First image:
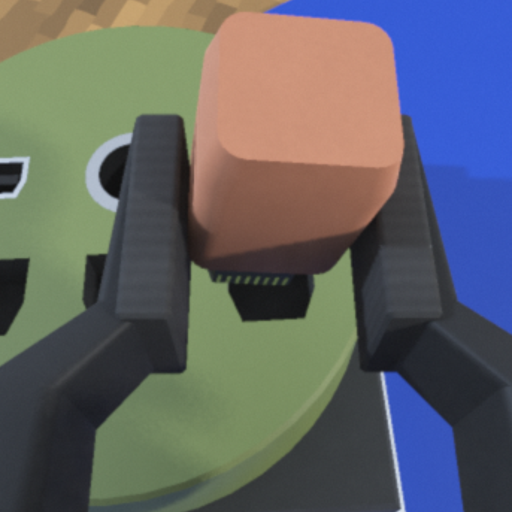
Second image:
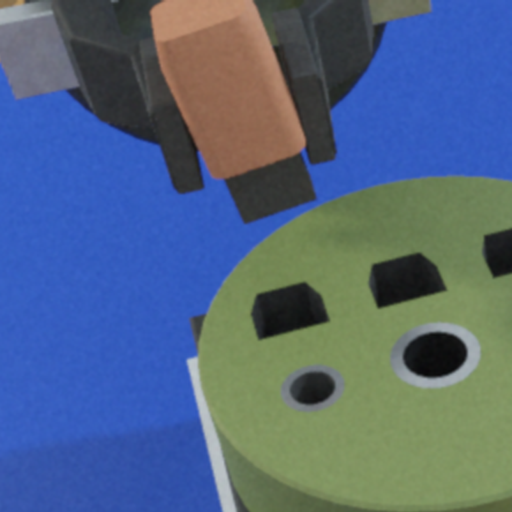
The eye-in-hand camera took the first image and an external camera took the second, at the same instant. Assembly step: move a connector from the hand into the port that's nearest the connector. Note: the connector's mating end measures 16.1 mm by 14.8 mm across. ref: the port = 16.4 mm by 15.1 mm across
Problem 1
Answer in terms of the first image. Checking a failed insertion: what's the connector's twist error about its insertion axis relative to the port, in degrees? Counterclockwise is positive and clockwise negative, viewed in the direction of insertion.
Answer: -3°

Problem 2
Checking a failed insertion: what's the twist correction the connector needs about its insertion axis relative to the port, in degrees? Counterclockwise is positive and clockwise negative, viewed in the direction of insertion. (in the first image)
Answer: 3°
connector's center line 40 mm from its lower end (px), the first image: [302, 104]

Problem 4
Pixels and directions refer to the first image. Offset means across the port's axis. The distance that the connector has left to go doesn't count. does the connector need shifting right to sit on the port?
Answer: yes
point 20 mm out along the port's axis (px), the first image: [272, 234]
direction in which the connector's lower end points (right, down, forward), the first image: [-0.14, 0.47, 0.87]
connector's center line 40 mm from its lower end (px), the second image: [204, 26]
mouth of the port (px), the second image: [287, 309]
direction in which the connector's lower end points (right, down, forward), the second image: [0.22, 0.69, 0.69]
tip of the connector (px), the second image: [276, 194]
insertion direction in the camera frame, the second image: [0.05, 0.66, 0.75]
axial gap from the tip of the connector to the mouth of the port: 28.6 mm
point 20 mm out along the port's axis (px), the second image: [270, 241]
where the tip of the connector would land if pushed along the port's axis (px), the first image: [252, 304]

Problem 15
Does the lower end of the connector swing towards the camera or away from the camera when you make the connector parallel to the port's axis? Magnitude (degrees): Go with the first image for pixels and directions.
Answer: towards, 6°
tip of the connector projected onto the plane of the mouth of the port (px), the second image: [300, 292]
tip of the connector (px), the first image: [250, 236]
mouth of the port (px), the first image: [270, 281]

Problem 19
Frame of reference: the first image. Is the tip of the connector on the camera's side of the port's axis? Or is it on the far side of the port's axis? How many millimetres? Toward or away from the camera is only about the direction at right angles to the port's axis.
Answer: camera's side, 4.5 mm
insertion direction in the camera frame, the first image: [0.01, 0.57, 0.82]

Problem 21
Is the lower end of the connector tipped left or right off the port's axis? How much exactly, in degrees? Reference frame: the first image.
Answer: left, 9°

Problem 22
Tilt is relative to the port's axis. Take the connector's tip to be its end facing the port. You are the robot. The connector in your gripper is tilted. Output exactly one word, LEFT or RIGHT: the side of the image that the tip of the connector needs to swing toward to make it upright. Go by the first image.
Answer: RIGHT
